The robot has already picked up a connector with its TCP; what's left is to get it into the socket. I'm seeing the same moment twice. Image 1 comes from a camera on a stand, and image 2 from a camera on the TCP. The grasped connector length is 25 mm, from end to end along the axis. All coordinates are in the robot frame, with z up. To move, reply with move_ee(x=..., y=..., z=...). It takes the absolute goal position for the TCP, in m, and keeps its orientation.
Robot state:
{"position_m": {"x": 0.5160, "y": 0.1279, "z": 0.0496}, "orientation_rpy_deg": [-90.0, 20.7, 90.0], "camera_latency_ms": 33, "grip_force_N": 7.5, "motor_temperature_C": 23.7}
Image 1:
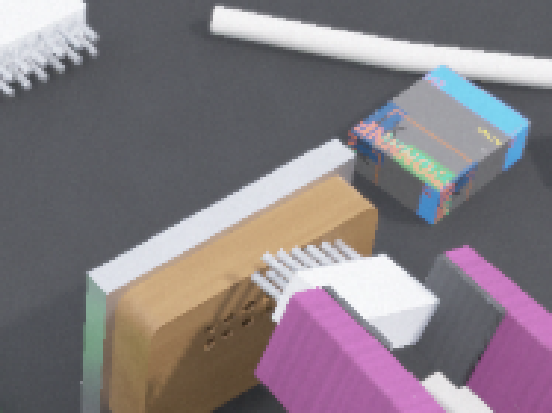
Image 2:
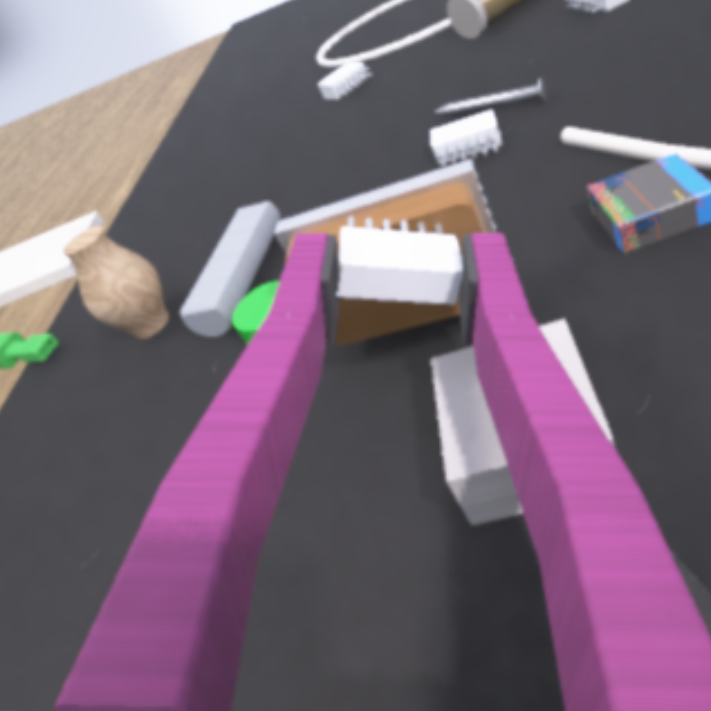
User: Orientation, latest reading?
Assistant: [-90.0, 20.7, 90.0]

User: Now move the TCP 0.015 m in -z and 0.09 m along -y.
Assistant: move_ee(x=0.5160, y=0.0379, z=0.0346)
